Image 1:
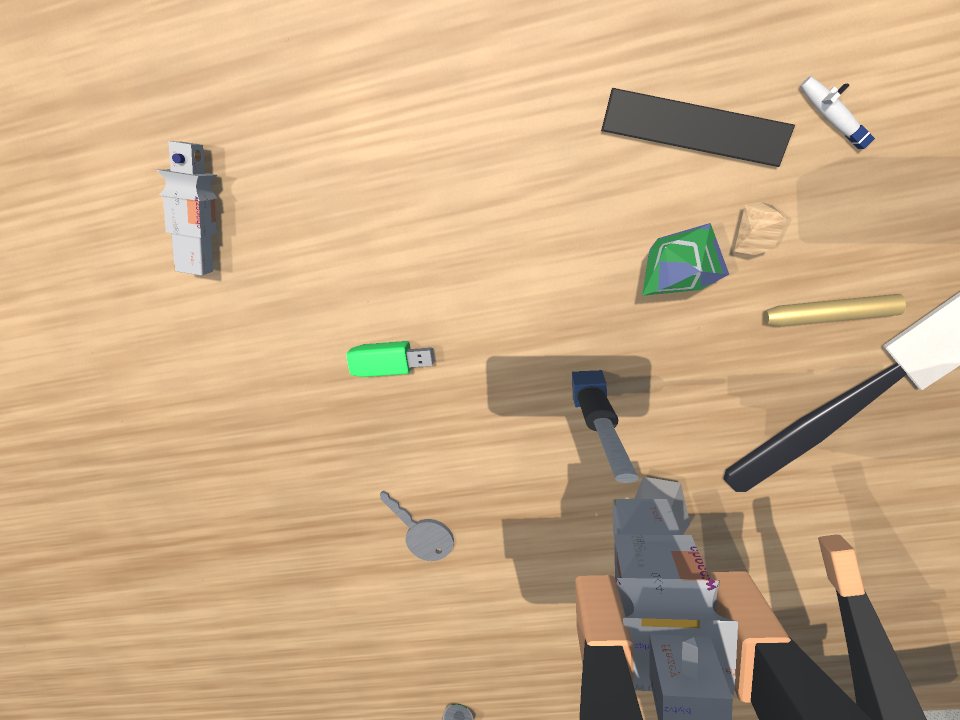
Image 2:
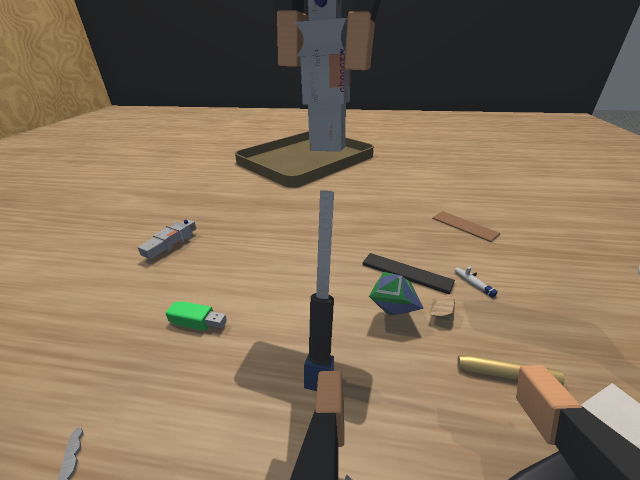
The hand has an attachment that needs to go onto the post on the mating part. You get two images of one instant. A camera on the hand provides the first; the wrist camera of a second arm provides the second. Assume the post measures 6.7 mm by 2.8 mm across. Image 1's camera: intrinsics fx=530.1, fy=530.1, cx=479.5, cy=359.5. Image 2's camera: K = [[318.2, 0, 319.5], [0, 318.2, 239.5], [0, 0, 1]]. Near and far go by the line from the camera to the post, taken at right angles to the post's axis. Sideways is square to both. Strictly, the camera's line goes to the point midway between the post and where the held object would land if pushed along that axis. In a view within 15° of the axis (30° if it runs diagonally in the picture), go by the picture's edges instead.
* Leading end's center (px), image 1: (640, 515)
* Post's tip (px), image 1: (626, 478)
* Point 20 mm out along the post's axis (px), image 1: (640, 509)
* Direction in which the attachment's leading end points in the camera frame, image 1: [0.14, -0.26, 0.95]
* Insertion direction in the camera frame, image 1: [0.10, -0.17, 0.98]
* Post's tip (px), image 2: (327, 191)
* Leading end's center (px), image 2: (327, 148)
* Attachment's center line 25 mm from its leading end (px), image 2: (326, 84)
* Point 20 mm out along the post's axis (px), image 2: (329, 146)
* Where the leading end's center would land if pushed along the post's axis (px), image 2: (326, 192)
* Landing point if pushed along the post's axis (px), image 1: (627, 485)
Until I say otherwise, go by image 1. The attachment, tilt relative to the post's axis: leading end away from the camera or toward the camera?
Toward
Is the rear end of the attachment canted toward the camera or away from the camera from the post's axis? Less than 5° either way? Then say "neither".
neither
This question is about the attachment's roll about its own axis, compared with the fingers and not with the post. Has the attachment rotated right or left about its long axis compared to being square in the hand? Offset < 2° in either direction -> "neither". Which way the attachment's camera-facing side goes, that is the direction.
neither
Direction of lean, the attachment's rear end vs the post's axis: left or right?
Left
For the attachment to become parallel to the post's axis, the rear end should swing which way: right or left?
Right
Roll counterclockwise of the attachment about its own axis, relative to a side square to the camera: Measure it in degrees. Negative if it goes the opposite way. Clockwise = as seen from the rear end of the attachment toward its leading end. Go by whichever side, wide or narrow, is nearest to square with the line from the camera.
-13
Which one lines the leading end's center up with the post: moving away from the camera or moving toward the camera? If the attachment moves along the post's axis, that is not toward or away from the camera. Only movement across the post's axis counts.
Toward
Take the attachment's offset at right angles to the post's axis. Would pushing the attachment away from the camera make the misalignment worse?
Yes
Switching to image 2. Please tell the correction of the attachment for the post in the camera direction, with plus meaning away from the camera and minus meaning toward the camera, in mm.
+2.1 mm
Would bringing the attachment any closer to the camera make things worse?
Yes
